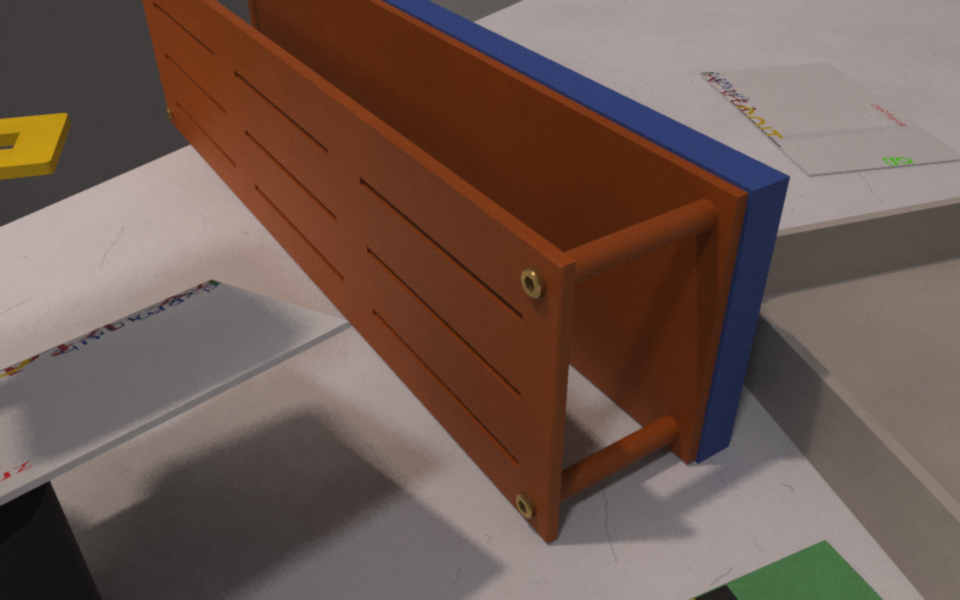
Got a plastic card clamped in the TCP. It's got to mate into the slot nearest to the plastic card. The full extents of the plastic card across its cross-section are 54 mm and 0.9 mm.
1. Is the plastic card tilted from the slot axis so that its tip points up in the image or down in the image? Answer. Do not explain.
Up

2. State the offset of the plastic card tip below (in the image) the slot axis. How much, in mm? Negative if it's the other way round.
0

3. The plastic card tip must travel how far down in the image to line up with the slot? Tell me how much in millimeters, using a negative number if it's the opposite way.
0

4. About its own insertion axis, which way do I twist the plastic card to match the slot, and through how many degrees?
Clockwise, through 21 degrees.

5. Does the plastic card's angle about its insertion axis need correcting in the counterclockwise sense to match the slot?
No.

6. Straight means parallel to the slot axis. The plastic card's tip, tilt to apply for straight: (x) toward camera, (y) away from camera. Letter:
x

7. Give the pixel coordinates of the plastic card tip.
(271, 299)

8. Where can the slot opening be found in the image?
(431, 241)

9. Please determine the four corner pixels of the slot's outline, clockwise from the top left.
(360, 177), (520, 313), (520, 322), (361, 185)

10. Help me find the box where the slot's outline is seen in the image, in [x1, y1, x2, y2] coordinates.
[360, 177, 520, 322]

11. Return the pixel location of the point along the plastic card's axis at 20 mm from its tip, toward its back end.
(153, 353)

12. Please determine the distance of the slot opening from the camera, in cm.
15.2 cm

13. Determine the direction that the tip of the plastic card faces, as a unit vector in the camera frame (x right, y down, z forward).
[0.76, -0.41, 0.51]

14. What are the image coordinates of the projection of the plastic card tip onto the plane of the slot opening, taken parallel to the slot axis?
(431, 243)

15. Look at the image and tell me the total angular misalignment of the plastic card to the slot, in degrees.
7
